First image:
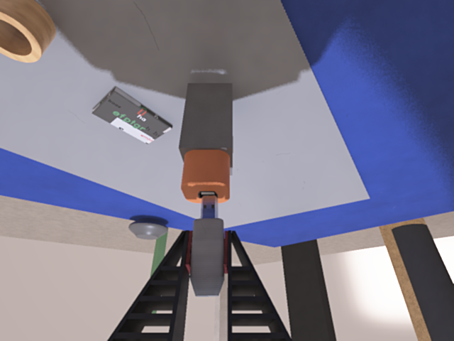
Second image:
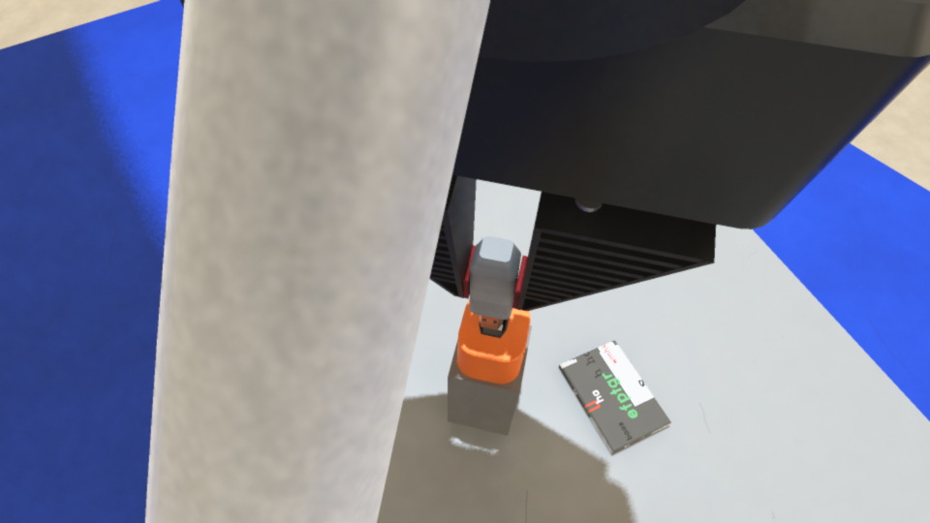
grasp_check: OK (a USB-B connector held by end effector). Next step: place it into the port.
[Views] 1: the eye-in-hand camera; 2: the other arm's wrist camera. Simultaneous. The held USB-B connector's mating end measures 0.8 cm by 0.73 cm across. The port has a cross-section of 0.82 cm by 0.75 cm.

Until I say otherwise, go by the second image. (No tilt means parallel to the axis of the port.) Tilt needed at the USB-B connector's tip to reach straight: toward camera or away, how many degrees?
Toward, 2.0°

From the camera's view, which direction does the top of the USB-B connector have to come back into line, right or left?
Right

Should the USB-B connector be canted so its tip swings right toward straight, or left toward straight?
Left

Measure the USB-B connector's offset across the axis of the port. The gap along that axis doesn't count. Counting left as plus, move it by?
-1 mm

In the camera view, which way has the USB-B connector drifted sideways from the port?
To the left

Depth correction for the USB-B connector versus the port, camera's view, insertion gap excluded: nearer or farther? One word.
nearer

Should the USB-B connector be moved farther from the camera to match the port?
No
